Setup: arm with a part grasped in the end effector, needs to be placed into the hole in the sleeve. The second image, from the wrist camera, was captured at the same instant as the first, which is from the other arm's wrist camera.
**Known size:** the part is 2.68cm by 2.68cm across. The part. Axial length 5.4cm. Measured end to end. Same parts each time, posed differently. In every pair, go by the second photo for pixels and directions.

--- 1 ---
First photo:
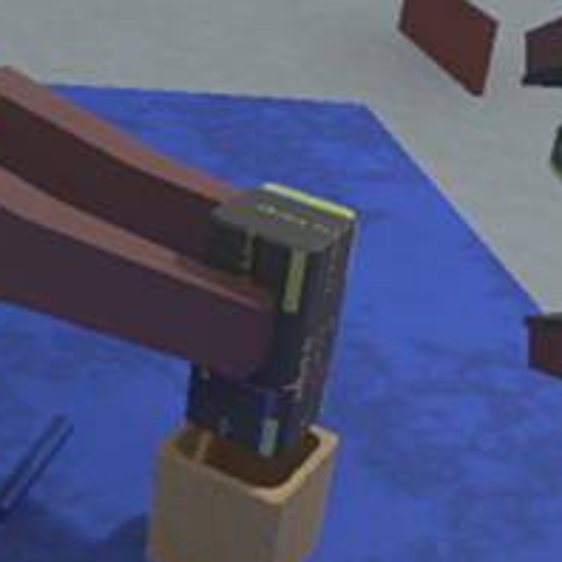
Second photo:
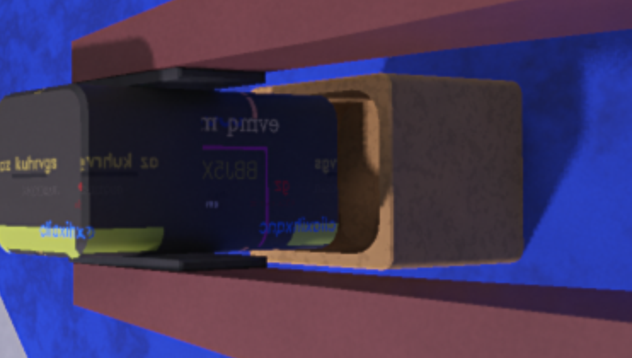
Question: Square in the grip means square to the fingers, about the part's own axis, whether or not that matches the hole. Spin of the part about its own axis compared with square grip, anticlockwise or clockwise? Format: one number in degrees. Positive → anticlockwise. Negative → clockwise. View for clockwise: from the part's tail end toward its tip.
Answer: 0

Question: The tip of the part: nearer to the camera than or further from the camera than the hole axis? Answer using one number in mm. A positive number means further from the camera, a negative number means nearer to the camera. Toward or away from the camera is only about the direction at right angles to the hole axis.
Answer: 0.0
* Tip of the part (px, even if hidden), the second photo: (282, 172)
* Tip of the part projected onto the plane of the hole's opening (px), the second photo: (313, 172)

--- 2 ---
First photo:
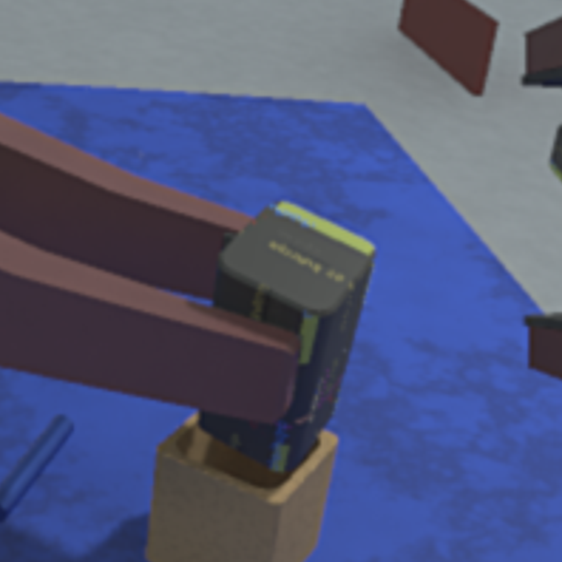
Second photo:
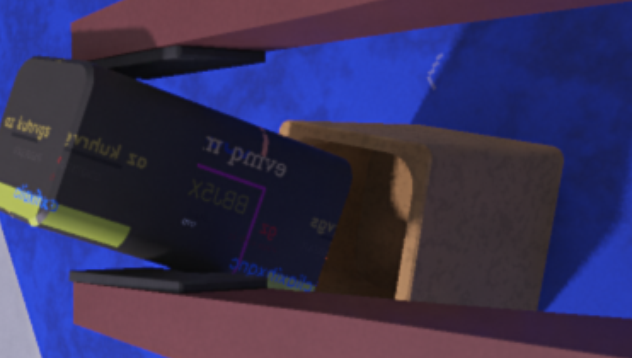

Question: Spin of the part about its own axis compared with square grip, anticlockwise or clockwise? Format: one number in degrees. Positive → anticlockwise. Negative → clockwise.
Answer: -10

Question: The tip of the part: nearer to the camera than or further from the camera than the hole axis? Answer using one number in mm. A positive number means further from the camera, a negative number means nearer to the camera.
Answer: 3.1
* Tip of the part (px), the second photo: (285, 222)
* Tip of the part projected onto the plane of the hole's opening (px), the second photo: (322, 221)

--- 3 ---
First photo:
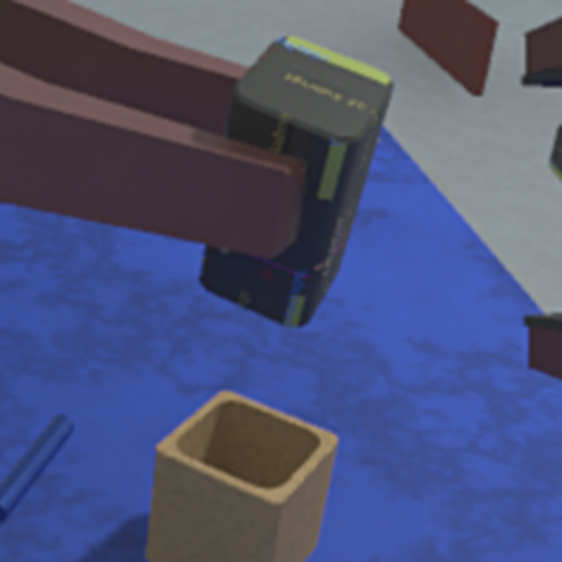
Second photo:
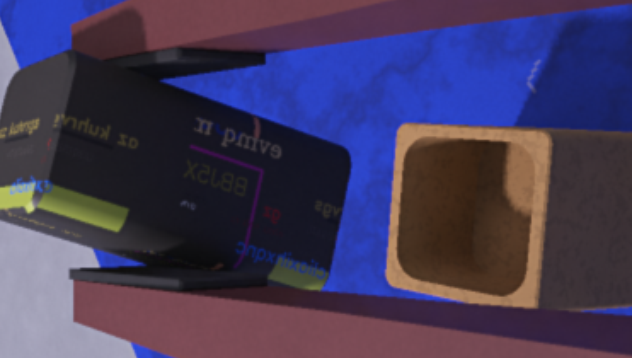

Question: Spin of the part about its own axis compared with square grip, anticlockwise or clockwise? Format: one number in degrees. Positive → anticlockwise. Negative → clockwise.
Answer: 3

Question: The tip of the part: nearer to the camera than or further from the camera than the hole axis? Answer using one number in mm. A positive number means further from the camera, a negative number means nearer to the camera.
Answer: -1.6
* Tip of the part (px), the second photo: (293, 223)
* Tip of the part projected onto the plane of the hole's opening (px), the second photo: (469, 220)

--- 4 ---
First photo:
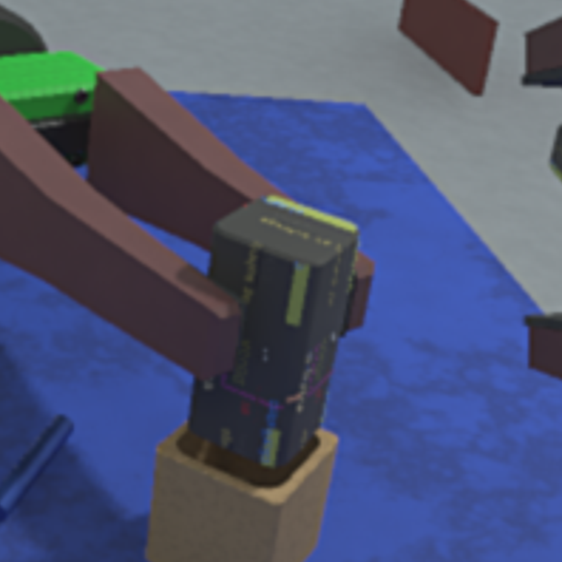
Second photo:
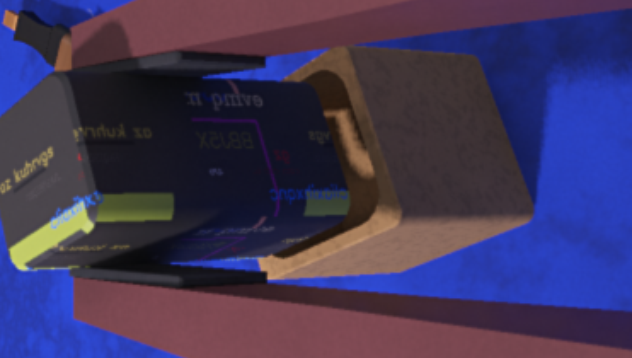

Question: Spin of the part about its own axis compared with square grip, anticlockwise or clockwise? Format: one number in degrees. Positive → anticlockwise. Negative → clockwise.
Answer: 21

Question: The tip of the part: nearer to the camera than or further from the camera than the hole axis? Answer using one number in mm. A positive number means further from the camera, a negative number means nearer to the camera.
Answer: 0.0
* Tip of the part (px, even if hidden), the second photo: (283, 171)
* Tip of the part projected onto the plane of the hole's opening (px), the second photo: (301, 171)
